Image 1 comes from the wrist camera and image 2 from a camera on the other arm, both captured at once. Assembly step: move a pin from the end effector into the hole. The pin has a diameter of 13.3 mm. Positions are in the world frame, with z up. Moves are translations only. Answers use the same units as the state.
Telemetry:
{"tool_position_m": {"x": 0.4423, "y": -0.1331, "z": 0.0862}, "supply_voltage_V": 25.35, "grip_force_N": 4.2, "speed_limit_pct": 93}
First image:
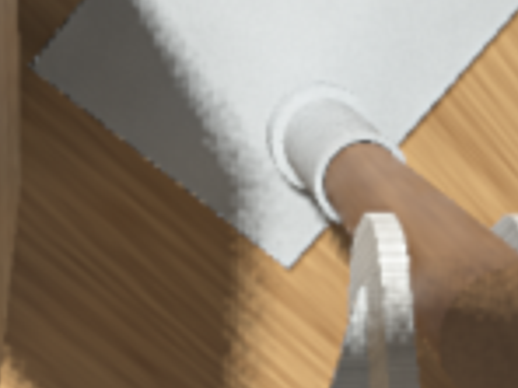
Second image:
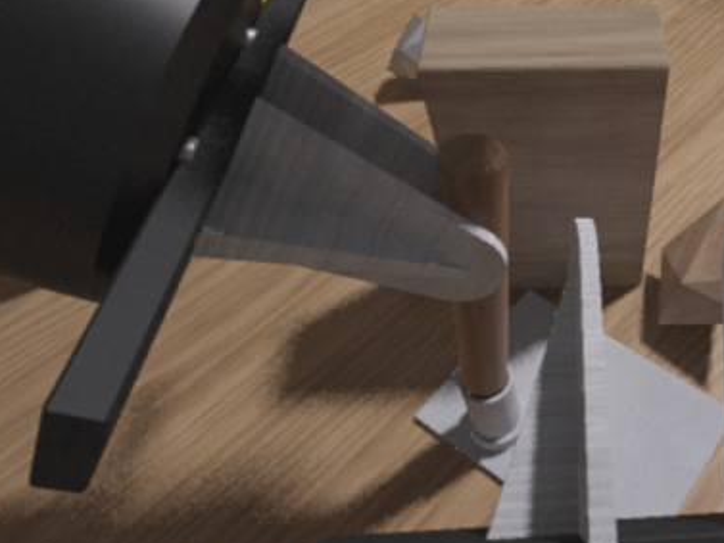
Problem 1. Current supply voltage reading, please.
25.35 V
